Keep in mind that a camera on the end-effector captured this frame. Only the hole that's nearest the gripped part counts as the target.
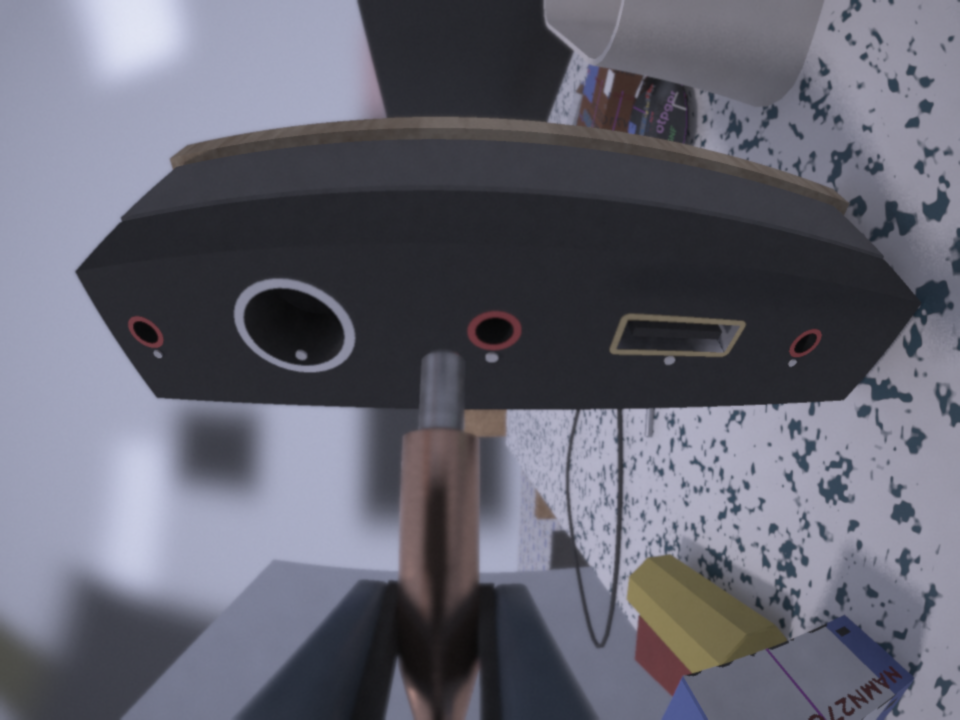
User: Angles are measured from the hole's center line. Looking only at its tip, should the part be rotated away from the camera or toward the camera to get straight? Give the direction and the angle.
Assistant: Away from the camera, 17.4°
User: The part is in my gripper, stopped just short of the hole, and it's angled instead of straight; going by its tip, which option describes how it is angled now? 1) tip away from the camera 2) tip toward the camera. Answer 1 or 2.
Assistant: 2
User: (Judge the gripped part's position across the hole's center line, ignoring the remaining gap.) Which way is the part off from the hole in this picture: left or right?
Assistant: left
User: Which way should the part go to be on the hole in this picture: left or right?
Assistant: right
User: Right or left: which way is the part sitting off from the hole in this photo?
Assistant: left
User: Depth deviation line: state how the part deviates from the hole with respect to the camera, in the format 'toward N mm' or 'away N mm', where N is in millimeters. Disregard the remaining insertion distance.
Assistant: toward 6.6 mm
